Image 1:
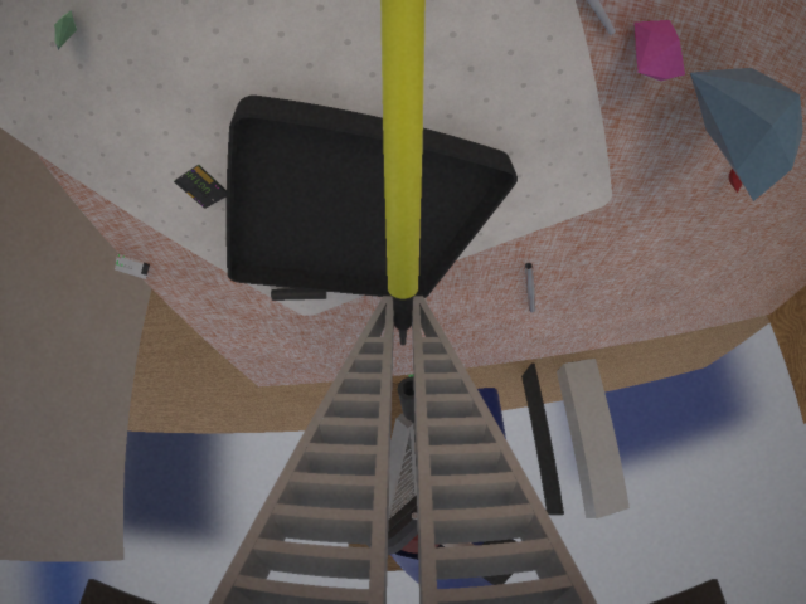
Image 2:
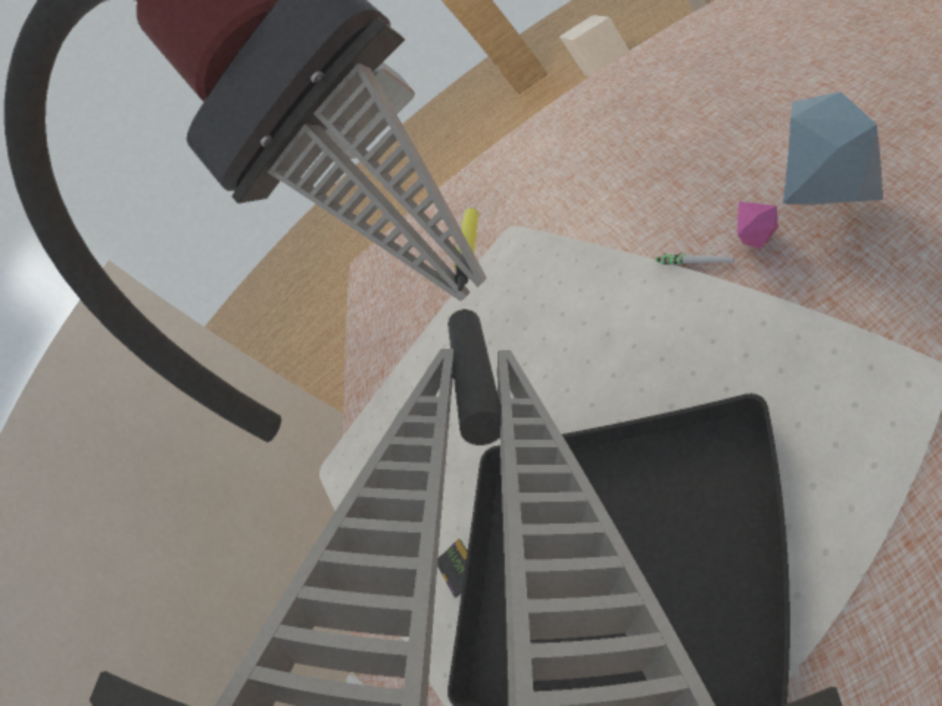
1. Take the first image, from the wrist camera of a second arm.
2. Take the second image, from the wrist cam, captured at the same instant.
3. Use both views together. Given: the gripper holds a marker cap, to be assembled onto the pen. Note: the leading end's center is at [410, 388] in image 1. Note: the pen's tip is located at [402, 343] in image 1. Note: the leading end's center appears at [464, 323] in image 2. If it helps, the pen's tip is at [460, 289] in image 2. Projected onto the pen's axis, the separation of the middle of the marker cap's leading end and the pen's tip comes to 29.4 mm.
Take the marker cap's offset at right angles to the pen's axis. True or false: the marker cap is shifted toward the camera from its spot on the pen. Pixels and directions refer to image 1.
False
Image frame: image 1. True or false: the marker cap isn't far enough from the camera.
False
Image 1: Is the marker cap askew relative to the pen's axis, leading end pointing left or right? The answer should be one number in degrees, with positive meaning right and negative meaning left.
-6
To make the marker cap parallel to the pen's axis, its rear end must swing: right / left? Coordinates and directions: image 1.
left
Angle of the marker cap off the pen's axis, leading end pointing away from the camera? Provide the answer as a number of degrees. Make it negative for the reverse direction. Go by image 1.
-5
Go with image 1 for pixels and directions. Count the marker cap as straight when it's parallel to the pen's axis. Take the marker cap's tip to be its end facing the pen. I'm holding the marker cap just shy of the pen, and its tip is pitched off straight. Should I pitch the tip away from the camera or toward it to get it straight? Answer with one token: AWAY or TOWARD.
AWAY
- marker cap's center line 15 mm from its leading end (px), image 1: [413, 403]
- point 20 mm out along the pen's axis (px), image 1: [402, 377]
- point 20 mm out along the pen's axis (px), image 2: [456, 313]
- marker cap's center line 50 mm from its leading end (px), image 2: [482, 426]
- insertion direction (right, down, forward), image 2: [0.04, -0.53, 0.84]
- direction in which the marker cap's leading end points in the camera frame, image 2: [-0.10, -0.53, 0.84]
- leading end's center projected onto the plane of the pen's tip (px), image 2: [468, 286]
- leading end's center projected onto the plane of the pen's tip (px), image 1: [412, 340]
